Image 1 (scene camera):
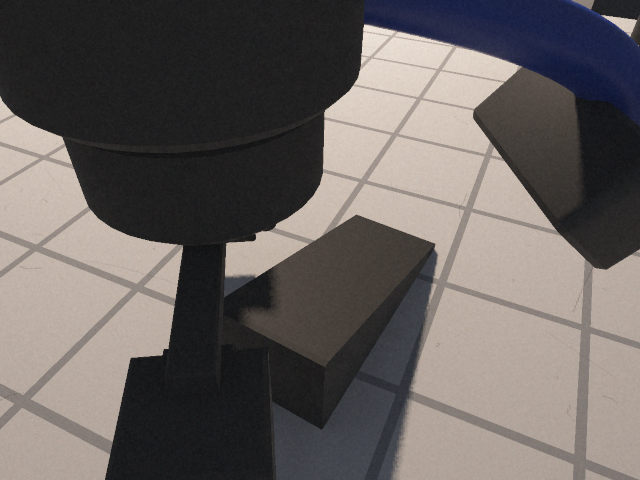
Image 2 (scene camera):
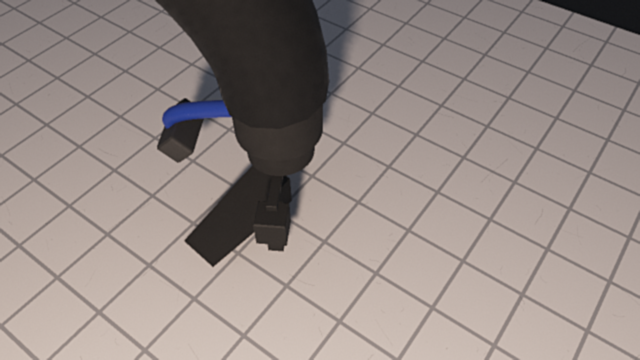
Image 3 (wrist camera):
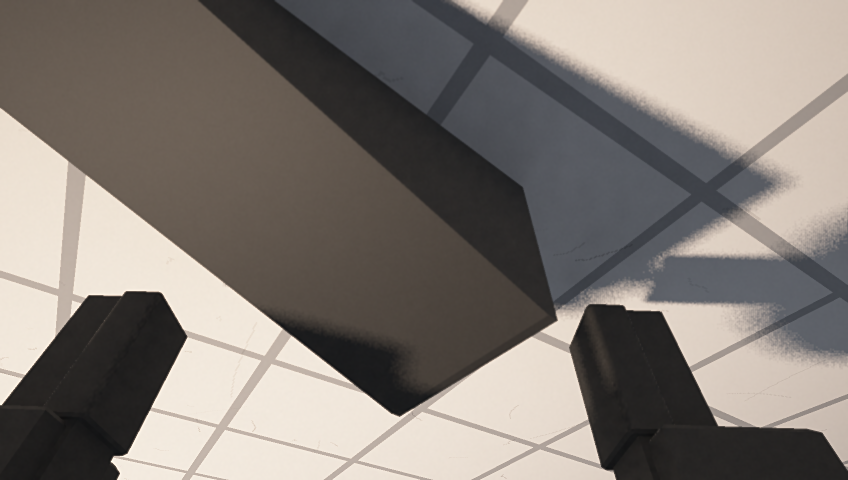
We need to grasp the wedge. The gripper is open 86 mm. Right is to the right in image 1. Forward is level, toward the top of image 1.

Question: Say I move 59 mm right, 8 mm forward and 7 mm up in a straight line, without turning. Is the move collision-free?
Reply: Yes.
